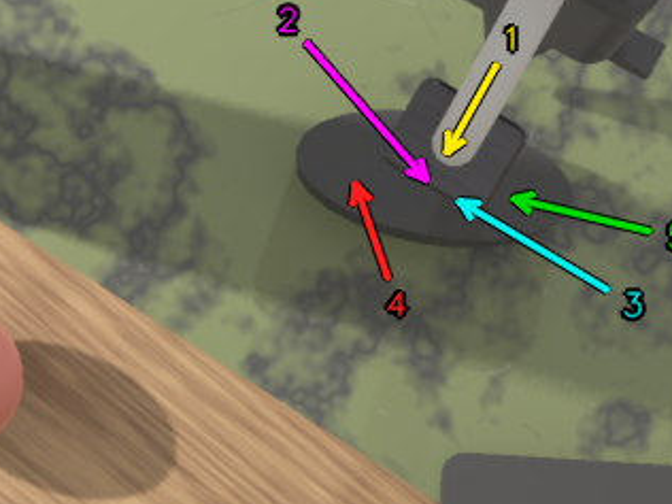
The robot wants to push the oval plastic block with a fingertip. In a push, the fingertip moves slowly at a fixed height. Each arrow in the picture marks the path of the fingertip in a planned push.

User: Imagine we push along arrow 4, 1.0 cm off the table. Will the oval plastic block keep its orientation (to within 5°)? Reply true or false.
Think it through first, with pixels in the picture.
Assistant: The push goes from (387, 277) to (355, 184).
In the picture, it goes mostly up.
The center of mass is at (431, 180).
The push's line passes left of the center of mass.
Pushing up, left of the center of mass, turns it clockwise.
Answer: false
